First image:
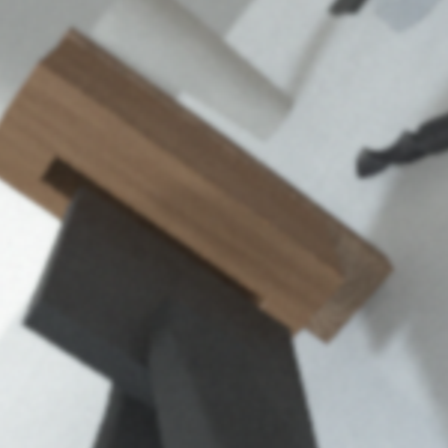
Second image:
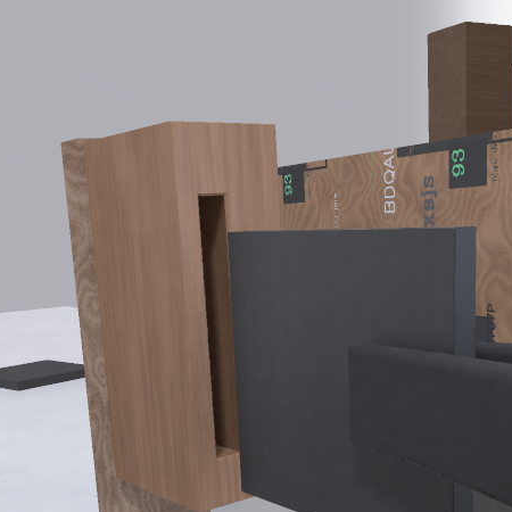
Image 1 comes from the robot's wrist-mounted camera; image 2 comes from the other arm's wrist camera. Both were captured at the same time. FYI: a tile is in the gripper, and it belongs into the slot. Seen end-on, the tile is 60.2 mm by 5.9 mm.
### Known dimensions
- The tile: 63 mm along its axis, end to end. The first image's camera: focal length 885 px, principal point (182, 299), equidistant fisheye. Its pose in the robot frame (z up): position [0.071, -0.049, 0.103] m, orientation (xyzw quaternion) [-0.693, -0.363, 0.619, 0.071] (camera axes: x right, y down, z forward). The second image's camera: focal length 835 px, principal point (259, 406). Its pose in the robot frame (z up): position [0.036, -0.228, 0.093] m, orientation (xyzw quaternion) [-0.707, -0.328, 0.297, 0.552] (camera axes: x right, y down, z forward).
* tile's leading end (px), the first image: (182, 268)
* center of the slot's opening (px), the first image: (155, 241)
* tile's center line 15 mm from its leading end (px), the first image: (181, 294)
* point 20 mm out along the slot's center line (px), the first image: (149, 274)
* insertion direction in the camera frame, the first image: [0.03, -0.42, 0.91]
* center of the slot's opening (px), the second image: (221, 329)
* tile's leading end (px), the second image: (244, 364)
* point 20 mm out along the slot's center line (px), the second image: (274, 335)
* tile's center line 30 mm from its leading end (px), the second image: (334, 380)
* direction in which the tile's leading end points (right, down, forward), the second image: [-0.63, -0.15, 0.77]
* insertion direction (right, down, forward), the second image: [-0.61, -0.14, 0.78]
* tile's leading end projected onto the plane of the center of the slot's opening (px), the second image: (226, 361)
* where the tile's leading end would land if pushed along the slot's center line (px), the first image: (183, 256)
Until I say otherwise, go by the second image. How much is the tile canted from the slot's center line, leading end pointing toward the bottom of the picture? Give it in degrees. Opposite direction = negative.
-1
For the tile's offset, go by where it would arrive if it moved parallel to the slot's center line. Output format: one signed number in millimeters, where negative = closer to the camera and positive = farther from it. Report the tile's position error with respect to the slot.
2.6
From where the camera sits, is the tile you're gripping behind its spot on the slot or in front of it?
Behind
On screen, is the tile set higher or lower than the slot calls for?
lower
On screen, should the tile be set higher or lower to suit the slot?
higher
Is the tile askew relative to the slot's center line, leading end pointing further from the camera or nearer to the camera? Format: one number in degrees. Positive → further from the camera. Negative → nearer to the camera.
-1
